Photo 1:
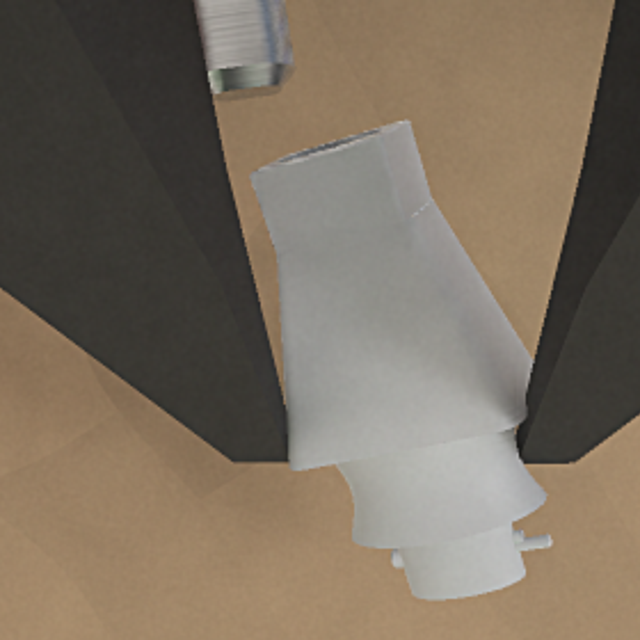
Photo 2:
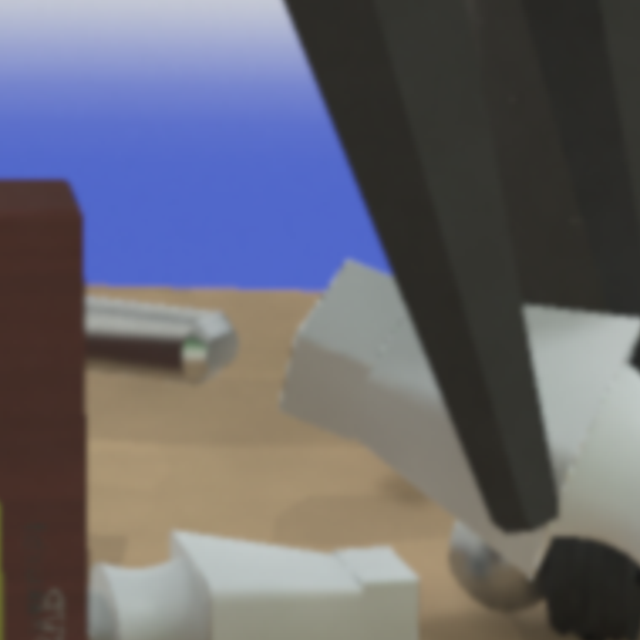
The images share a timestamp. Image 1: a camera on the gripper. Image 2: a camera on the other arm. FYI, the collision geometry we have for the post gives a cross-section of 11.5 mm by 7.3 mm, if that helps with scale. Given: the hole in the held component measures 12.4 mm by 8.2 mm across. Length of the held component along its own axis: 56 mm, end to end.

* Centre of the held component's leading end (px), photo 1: (329, 145)
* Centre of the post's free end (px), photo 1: (247, 93)
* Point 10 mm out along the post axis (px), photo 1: (261, 184)
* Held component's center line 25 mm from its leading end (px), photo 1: (396, 357)
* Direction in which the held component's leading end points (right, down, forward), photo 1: [-0.29, -0.88, -0.39]
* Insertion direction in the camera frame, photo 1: [-0.15, -0.99, -0.08]
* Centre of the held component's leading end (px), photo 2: (312, 334)
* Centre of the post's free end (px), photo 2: (222, 350)
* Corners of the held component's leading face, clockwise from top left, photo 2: (348, 255), (329, 334), (276, 413), (294, 333)
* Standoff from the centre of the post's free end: 7.1 mm
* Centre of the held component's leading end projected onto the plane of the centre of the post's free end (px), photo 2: (255, 327)
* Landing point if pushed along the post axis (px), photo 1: (319, 80)
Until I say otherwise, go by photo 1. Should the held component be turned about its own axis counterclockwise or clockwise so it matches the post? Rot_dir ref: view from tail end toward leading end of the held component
Clockwise
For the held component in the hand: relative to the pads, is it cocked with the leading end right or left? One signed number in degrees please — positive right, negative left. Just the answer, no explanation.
-17.2
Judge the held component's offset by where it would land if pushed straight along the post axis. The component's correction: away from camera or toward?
Away from the camera.
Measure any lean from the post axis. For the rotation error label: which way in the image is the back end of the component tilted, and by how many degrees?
Right, 9.8°
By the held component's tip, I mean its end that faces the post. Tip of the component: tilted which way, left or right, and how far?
9.8° to the left
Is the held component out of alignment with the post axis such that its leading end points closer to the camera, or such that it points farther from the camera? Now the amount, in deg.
18.0 deg closer
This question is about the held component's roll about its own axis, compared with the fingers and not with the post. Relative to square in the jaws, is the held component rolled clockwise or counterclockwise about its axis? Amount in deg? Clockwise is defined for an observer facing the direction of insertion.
16.3 deg counterclockwise
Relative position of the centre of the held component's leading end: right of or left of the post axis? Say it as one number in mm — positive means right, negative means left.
8.1
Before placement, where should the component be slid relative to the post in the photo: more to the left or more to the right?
It should be slid more to the left.
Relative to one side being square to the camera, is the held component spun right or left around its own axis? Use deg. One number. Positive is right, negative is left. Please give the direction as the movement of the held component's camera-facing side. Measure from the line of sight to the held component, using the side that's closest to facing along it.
-21.0
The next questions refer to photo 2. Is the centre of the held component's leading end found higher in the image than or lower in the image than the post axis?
Higher
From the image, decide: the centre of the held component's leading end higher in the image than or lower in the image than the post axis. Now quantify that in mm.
3.0 mm higher
